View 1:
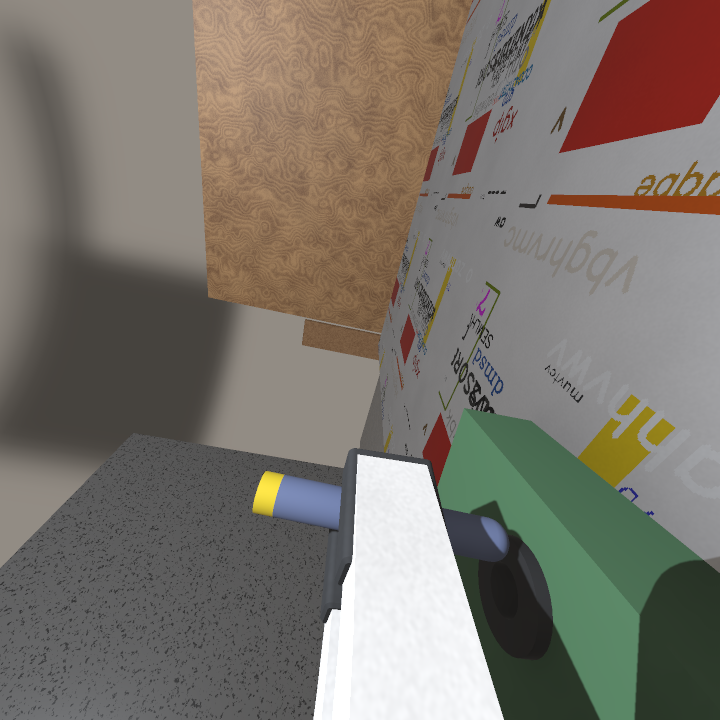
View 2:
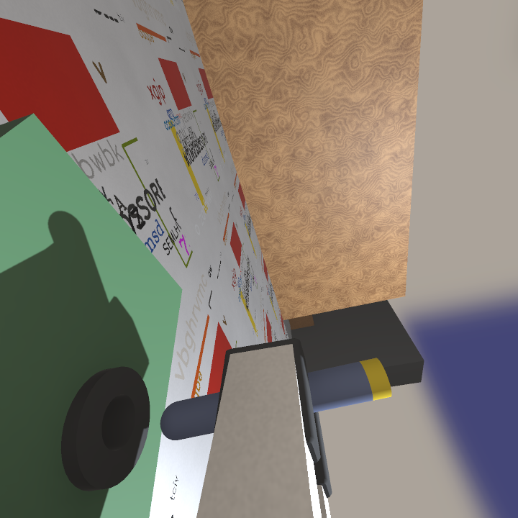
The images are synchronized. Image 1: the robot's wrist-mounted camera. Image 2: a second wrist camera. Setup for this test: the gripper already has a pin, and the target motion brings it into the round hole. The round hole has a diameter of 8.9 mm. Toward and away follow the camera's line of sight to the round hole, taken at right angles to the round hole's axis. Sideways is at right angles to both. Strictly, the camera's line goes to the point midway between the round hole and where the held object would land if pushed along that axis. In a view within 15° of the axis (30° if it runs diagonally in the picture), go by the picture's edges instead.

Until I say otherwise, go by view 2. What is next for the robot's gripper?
Swing the pin's back end 3° toward the bottom of the picture, pivoting on its leading end. Shift the pin 1.5 mm toward the top of the picture and 10.2 mm toward the viewer. Then slide it straight in.
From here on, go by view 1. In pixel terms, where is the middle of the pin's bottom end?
x=505, y=542
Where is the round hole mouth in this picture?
x=503, y=589
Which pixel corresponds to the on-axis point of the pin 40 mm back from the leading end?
x=297, y=499
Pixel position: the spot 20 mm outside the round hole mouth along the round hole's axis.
x=404, y=575
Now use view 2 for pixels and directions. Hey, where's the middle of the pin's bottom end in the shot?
x=162, y=423
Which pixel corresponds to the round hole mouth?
x=119, y=421
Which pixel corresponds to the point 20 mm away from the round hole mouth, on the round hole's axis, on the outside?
x=222, y=405
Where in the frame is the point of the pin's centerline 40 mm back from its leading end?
x=347, y=384
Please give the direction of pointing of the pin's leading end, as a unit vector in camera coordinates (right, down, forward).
[-0.96, 0.25, 0.09]
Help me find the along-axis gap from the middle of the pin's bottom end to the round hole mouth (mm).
2.7 mm
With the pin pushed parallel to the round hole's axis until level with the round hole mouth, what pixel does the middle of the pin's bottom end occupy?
x=151, y=424
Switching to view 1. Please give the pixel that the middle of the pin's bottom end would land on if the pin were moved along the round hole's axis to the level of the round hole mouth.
x=519, y=544
